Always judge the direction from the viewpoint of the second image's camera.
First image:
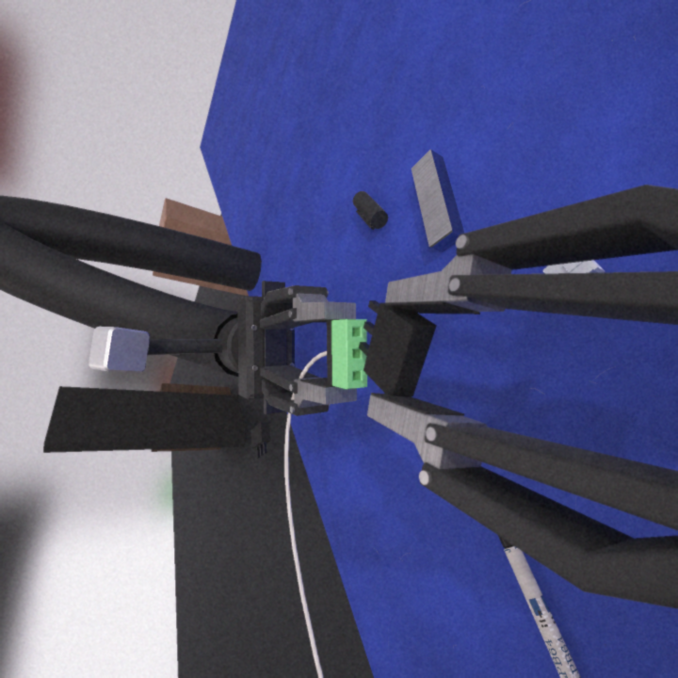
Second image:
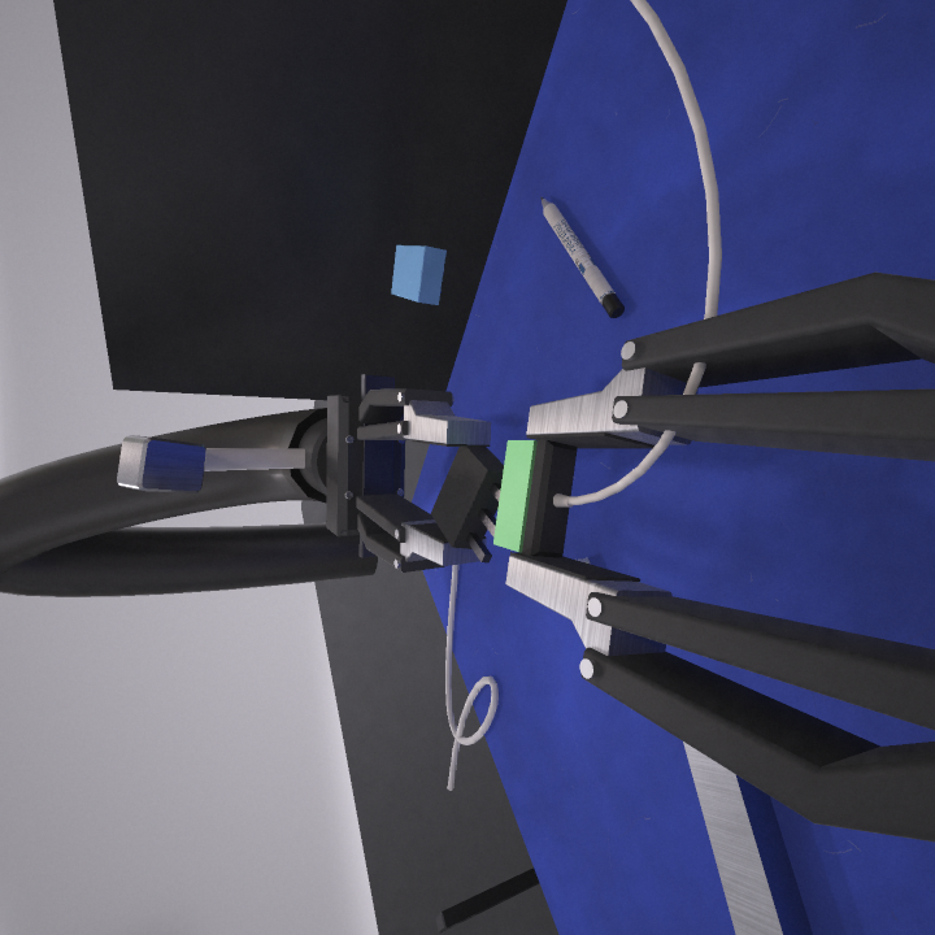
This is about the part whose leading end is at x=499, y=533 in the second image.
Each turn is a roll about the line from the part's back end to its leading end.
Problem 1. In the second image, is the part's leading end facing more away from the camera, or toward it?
toward
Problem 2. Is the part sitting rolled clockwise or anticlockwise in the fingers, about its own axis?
clockwise
